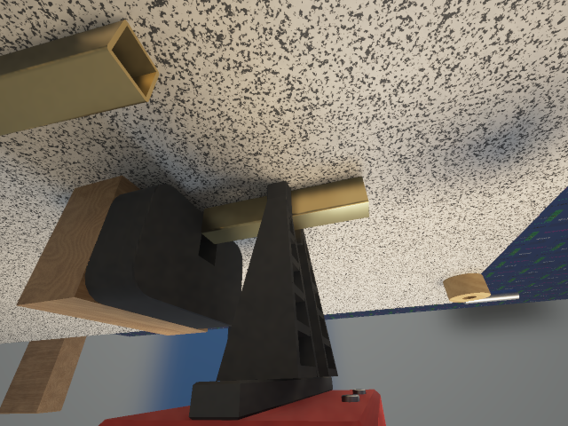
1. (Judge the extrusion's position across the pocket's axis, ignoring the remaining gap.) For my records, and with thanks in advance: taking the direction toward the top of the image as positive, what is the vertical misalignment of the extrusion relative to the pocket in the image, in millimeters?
+10.7 mm
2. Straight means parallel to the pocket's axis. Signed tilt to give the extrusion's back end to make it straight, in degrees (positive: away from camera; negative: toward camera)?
-2°
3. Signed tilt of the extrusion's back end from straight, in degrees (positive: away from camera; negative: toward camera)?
+2°
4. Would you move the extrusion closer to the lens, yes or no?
Yes
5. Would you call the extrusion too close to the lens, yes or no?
No
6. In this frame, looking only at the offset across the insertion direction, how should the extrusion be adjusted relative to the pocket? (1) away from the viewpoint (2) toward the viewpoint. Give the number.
2
